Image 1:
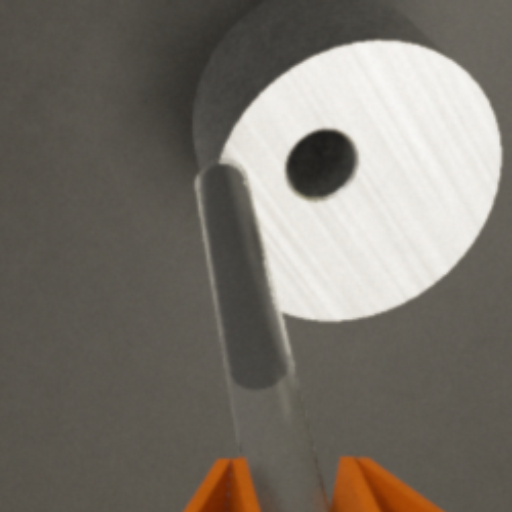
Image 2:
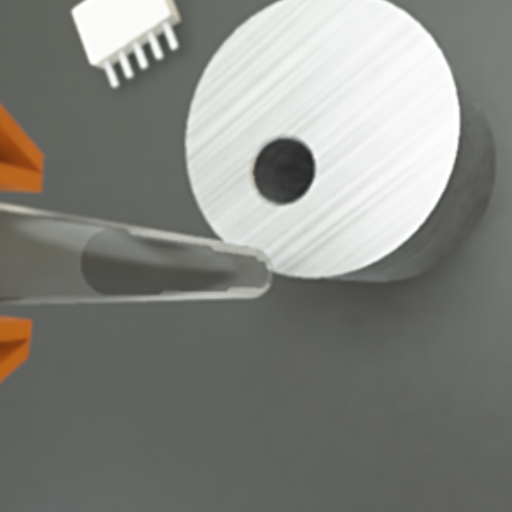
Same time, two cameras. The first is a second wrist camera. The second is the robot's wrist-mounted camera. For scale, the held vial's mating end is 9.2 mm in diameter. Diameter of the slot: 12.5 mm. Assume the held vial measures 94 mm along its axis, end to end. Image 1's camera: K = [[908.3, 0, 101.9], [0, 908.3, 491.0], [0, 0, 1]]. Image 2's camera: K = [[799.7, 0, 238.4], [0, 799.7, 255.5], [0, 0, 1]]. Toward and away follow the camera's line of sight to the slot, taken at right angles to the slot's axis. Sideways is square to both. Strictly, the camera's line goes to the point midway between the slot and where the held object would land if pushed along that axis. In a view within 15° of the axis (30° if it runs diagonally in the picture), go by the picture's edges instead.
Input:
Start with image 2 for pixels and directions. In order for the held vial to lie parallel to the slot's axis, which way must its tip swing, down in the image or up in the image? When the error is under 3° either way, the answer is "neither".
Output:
neither

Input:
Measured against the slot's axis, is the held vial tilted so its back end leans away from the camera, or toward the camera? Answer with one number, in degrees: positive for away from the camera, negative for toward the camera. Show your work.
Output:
Tip at (249, 272)
50 mm back along its center line: (118, 262)
If it were straight, that would be at (77, 261)
The difference has a component of 39.0 px toward the camera
At about 6.91 px/mm, that's 39.0 / 6.91 = 5.6 mm
Its back end leans asin(5.6 / 50) = 6° that way, so its tip points away from the camera
Final answer: -6

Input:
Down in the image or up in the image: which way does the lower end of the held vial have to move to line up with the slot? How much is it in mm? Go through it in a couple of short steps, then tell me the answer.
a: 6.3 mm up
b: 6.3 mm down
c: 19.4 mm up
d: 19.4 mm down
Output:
Tip at (249, 272), slot at (281, 170)
Gap along the axis ≈ 8.9 mm
Pushed straight in, it lands at (269, 273)
Its miss has a component of 103.6 px down in the image
Scale that way ≈ 5.33 px/mm
Offset = 103.6 / 5.33 = 19.4 mm
Final answer: c
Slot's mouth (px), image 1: (321, 166)
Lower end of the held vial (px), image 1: (221, 180)
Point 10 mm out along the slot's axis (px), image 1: (332, 187)
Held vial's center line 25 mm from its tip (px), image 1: (237, 258)
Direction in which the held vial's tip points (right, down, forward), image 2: [0.32, 0.04, 0.94]
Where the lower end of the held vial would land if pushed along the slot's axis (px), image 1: (215, 161)

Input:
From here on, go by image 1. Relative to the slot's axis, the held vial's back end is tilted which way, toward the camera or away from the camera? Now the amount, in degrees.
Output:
6° away

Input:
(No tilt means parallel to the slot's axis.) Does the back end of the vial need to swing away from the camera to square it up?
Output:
No

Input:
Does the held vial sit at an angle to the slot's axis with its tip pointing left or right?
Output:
Right

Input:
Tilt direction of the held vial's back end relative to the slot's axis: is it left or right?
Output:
Left
